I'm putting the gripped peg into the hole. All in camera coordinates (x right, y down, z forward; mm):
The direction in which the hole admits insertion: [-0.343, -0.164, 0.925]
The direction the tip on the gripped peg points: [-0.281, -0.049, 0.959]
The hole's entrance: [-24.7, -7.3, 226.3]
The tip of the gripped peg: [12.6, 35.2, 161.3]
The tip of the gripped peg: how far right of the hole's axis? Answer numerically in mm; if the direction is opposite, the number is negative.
11
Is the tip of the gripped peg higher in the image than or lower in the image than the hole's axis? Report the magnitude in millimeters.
lower, 30 mm
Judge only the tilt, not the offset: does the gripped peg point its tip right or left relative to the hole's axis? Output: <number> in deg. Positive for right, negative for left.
4
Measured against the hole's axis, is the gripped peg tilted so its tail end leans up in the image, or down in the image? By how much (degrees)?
up, 7°
